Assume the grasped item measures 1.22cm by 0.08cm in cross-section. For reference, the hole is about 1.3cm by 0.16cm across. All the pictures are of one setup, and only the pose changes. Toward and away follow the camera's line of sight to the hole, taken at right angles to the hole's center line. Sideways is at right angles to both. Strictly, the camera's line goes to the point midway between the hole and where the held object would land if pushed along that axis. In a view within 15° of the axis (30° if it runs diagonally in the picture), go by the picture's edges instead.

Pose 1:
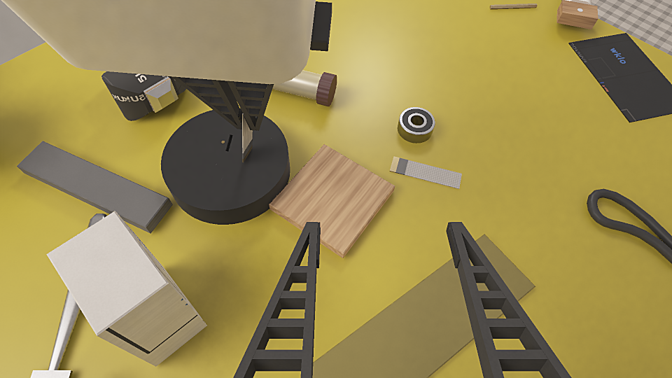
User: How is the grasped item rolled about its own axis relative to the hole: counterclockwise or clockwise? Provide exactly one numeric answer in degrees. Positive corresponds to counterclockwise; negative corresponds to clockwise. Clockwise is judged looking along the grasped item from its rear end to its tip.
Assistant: -16

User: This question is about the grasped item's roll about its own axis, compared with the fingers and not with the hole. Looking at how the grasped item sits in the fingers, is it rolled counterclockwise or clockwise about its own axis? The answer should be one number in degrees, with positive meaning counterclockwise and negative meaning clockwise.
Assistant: -16

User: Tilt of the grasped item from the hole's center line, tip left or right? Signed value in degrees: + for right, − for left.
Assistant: -8

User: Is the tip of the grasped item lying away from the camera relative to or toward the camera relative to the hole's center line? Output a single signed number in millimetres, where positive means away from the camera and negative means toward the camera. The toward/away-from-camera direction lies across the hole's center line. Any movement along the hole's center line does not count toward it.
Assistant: -13.2

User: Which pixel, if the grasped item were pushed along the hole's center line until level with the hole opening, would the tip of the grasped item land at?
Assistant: [247, 155]

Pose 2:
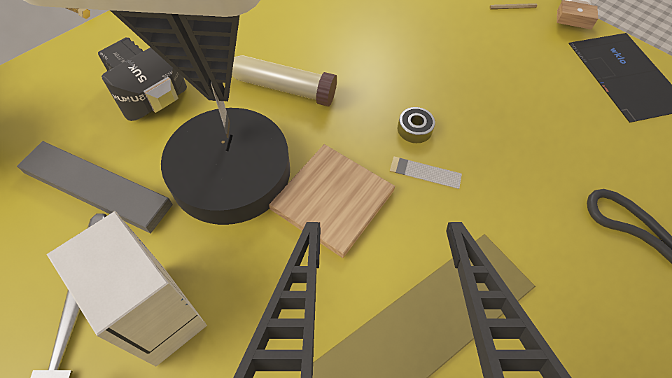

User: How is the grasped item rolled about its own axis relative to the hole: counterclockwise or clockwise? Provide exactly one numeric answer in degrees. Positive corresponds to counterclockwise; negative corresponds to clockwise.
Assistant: 7

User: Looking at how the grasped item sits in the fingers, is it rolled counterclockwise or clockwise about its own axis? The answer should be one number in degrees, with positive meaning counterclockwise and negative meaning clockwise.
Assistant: 6

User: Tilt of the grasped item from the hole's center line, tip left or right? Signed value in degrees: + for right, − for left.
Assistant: 0

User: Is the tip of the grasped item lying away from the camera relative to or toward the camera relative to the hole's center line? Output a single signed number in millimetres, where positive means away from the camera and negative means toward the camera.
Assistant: 3.6

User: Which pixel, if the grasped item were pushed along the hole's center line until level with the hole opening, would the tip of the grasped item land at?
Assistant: [230, 137]

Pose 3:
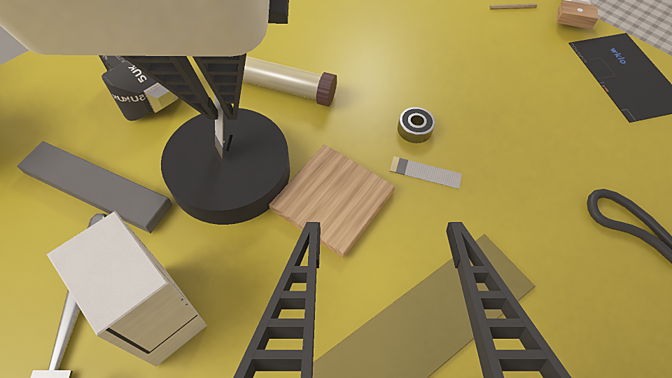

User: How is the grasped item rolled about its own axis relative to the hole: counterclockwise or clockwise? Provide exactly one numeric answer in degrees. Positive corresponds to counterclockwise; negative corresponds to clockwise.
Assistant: 33

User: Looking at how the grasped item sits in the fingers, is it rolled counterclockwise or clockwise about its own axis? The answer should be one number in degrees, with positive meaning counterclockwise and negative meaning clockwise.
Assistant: 30

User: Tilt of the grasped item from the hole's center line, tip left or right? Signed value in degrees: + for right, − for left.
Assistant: -12

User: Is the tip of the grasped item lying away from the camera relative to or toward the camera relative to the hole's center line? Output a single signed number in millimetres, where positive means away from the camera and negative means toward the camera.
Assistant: -7.2

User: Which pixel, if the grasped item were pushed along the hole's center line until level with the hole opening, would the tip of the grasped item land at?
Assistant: [220, 154]
